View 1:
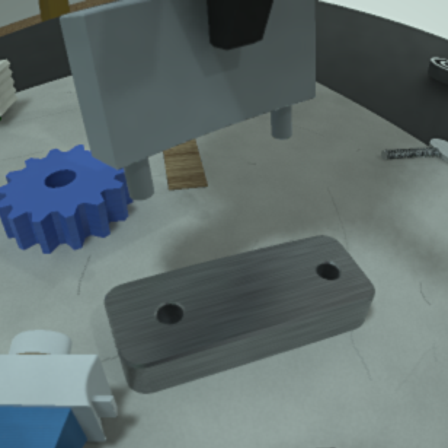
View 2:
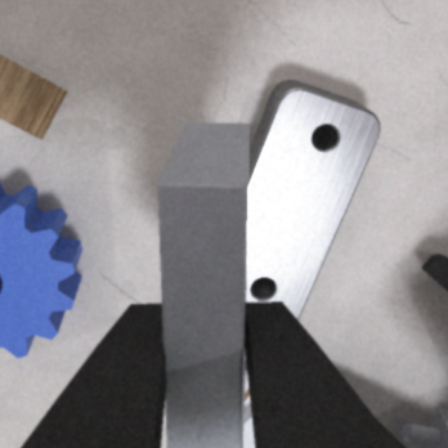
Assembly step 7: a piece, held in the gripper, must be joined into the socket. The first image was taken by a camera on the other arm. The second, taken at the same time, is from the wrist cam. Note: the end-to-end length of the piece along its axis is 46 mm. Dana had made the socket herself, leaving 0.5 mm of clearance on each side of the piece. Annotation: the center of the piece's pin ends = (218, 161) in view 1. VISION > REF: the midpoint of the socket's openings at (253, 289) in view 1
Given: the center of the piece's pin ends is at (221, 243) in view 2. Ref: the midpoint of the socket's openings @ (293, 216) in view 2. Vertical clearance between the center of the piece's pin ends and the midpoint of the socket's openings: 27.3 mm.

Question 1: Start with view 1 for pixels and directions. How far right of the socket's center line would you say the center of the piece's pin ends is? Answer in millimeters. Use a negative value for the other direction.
-10.9

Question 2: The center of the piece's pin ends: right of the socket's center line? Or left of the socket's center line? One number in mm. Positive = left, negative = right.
10.9

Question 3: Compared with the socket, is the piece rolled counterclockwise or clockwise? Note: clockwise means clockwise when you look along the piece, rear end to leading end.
Counterclockwise

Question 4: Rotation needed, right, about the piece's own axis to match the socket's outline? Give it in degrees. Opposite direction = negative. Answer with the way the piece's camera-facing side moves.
-19

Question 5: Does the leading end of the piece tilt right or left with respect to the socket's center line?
Right

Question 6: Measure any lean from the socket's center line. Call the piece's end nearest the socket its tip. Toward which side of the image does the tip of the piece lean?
Right

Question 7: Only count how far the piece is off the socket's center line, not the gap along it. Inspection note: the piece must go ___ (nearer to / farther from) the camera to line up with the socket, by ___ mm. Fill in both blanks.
Nearer to, 19.8 mm

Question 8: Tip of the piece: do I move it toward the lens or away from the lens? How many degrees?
Away from the lens, 5°

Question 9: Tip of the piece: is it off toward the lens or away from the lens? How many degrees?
Toward the lens, 5°
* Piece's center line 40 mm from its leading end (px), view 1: (203, 10)
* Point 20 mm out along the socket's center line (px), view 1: (259, 232)
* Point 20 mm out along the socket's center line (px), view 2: (308, 248)
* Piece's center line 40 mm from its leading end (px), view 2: (206, 352)
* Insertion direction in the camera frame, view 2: [-0.07, -0.31, 0.95]
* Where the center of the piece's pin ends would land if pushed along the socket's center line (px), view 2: (214, 199)
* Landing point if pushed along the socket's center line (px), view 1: (217, 240)
